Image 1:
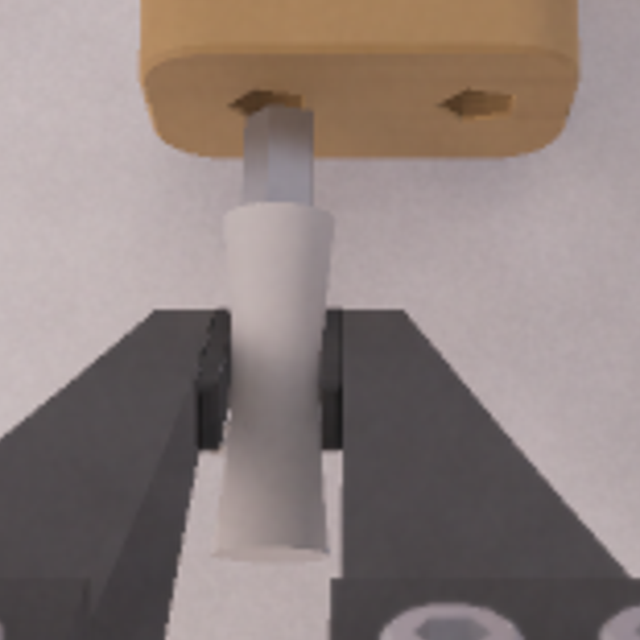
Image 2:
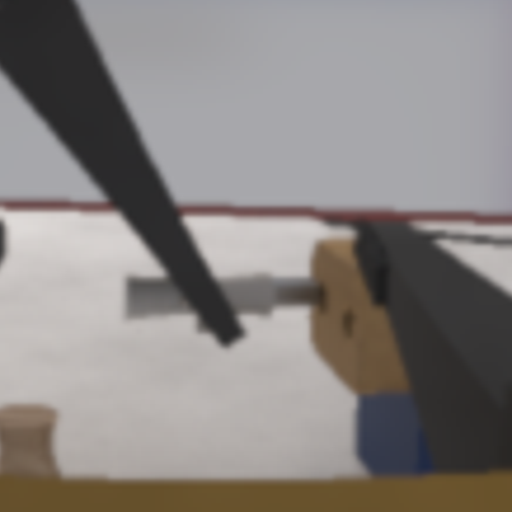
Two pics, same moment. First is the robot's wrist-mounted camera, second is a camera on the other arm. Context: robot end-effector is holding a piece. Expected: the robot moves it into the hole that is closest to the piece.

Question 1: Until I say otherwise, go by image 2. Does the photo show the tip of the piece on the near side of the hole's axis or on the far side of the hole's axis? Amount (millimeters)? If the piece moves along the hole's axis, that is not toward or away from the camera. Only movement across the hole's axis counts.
near side, 1.6 mm
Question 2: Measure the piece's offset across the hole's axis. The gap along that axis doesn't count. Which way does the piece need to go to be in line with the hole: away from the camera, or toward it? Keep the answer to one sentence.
It needs to go away from the camera.
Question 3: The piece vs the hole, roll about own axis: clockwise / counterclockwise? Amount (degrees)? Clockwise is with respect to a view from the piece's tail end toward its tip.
Can't tell exactly from this view: probably between 24° clockwise and 5° counterclockwise. I'd look again from closer, or from another side.
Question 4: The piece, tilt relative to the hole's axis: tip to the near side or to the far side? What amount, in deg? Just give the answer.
near side, 1°
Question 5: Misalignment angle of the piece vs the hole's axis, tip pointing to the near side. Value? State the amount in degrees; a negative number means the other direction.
1
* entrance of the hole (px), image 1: [269, 106]
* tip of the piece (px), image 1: [283, 118]
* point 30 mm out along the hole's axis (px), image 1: [264, 452]
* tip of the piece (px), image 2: [315, 292]
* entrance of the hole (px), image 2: [322, 299]
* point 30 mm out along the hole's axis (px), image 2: [169, 304]
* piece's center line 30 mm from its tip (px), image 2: [160, 297]
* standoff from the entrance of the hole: 1.8 mm
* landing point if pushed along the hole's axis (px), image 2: [324, 292]
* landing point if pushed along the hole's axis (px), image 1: [283, 98]
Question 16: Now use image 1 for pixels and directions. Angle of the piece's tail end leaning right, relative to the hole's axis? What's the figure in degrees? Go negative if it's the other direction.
-1
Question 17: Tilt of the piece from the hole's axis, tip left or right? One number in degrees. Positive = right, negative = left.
1
